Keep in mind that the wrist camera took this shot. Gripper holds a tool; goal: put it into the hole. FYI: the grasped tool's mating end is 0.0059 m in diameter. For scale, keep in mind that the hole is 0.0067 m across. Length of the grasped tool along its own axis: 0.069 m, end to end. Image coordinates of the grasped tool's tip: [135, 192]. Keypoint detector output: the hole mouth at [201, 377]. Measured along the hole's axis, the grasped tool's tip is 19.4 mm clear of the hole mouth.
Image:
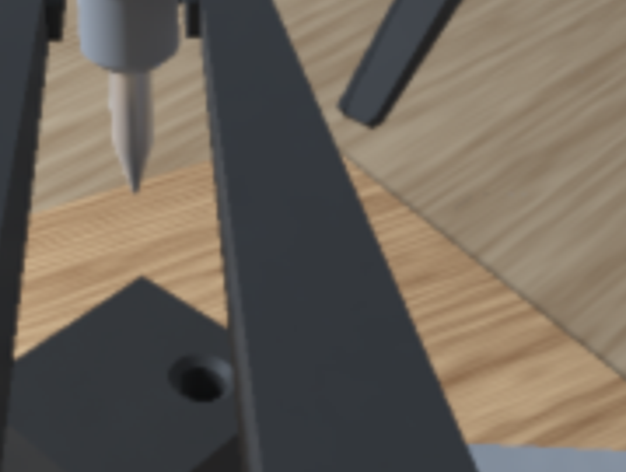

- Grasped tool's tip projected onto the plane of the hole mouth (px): [139, 301]
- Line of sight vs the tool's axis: 55.4°
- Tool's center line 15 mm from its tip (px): [131, 102]
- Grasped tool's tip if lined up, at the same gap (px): [200, 262]
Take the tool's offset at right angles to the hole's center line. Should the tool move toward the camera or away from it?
toward
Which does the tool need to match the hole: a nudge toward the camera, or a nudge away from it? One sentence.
It needs a nudge toward the camera.
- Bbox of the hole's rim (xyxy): [177, 360, 226, 395]
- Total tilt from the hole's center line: 0.3°
